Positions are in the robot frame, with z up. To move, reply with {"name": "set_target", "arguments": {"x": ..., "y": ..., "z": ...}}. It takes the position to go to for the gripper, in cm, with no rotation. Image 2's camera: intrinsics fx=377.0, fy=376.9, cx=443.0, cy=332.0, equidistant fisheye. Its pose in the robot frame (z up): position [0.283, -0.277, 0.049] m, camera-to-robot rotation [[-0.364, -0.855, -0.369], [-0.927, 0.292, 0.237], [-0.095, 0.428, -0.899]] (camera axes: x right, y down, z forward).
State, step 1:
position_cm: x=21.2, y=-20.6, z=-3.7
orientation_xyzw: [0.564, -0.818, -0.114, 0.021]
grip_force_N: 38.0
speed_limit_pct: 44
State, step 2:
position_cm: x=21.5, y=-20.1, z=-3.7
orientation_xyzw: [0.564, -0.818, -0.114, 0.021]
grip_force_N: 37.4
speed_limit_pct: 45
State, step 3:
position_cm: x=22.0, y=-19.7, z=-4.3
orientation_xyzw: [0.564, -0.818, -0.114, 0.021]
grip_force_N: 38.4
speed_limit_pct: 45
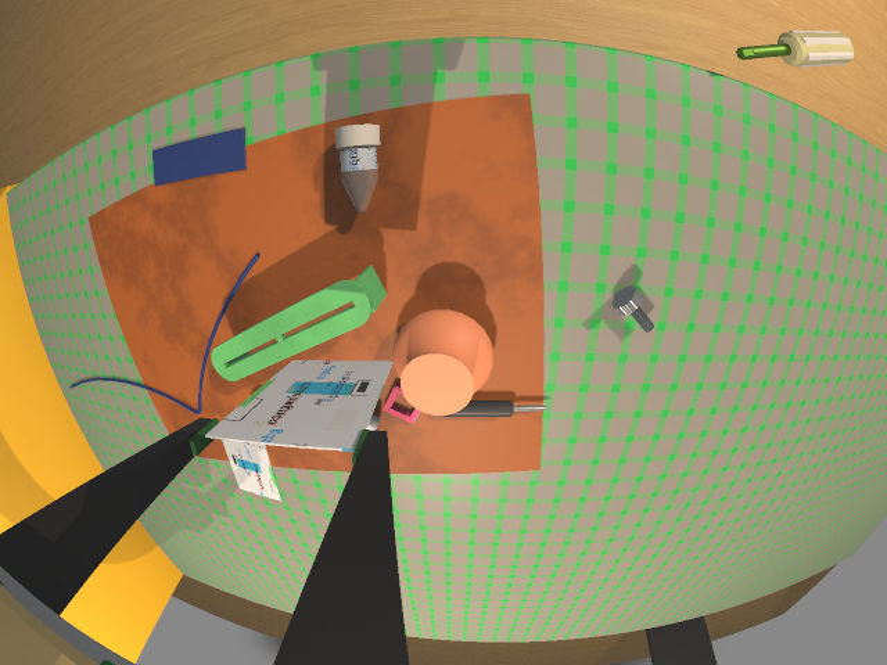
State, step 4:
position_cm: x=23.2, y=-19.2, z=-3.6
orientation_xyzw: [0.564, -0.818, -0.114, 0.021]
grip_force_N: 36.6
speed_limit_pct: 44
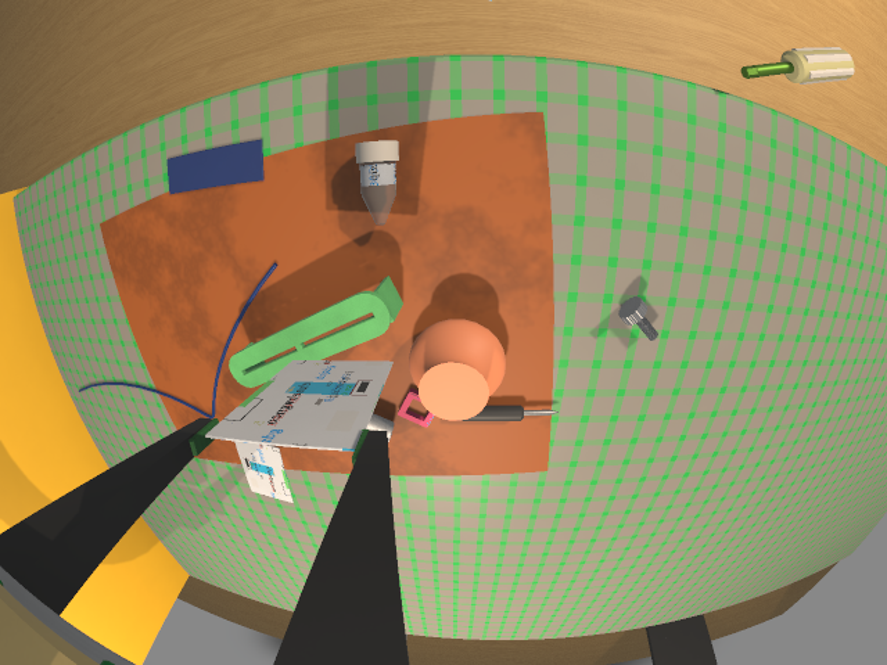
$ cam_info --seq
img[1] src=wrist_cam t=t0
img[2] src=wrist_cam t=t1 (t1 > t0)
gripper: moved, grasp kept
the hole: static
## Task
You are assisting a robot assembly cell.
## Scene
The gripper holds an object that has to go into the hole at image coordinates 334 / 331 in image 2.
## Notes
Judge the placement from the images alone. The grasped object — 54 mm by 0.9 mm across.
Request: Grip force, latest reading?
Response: 36.6 N
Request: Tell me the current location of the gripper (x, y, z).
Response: x=23.2, y=-19.2, z=-3.6
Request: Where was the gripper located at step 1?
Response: x=21.2, y=-20.6, z=-3.7
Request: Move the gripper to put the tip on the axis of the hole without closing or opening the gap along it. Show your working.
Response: Now at x=23.2, y=-19.2, z=-3.6
Move by x=0.5, y=1.7, z=0.0
x: 23.2 + 0.5 = 23.7
y: -19.2 + 1.7 = -17.5
z: -3.6 + 0.0 = -3.6
Final answer: {"name": "set_target", "arguments": {"x": 23.7, "y": -17.5, "z": -3.6}}
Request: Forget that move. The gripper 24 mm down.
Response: {"name": "set_target", "arguments": {"x": 23.2, "y": -19.2, "z": -6.0}}
